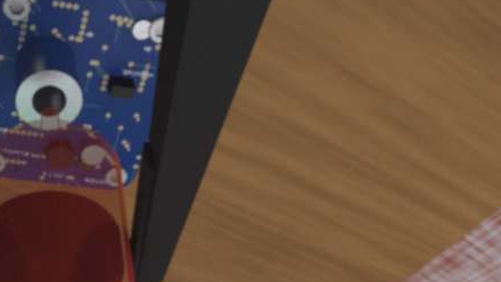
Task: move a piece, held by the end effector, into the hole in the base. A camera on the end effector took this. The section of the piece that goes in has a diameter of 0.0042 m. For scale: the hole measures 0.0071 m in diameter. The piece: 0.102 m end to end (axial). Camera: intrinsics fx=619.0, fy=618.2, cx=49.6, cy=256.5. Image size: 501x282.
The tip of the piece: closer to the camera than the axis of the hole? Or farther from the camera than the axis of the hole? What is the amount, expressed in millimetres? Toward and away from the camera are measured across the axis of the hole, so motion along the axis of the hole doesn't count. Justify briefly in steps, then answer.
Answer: Tip at (50,114), hole at (49,101)
Gap along the axis ≈ 11.4 mm
Pushed straight in, it lands at (47,85)
Its miss has a component of 16.3 px closer to the camera
Scale that way ≈ 4.47 px/mm
Offset = 16.3 / 4.47 = 3.6 mm
Answer: 3.6 mm closer
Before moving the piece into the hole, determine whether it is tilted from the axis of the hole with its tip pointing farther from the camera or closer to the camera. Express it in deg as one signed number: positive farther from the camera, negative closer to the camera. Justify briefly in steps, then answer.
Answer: Tip at (50,114)
30 mm back along its center line: (50,228)
If it were straight, that would be at (59,218)
The difference has a component of 9.4 px farther from the camera
At about 4.95 px/mm, that's 9.4 / 4.95 = 1.9 mm
Its back end leans asin(1.9 / 30) = 4° that way, so its tip points closer to the camera
Answer: -4
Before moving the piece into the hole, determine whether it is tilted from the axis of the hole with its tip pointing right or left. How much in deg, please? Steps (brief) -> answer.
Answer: Tip at (50,114)
30 mm back along its center line: (50,228)
If it were straight, that would be at (59,218)
The difference has a component of 10.8 px left
At about 6.54 px/mm, that's 10.8 / 6.54 = 1.7 mm
Its back end leans asin(1.7 / 30) = 3° that way, so its tip points right
Answer: 3 degrees right
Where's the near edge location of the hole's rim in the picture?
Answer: (47,85)
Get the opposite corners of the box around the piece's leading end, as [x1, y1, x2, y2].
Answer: [41, 107, 59, 122]
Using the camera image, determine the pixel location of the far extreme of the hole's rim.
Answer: (50,116)
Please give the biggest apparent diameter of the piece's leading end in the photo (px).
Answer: 18
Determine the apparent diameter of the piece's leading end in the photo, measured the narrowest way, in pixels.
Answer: 15
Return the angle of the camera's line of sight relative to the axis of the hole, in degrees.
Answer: 30
